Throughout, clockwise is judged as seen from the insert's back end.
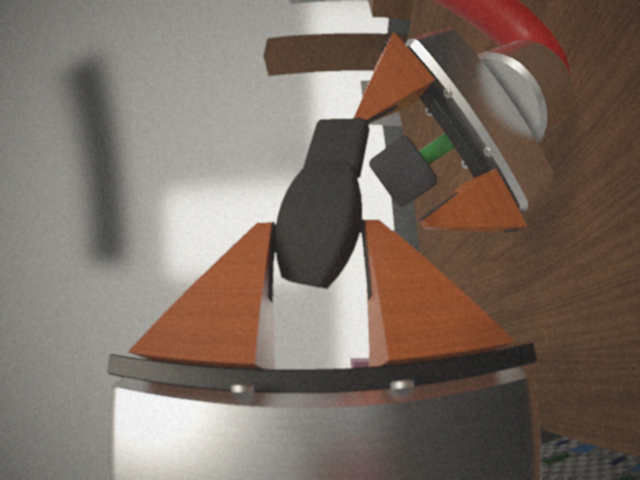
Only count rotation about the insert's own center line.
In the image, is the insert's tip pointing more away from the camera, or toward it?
away

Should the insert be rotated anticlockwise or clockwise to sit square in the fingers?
clockwise

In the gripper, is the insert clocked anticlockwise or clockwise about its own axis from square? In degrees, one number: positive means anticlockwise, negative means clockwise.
19
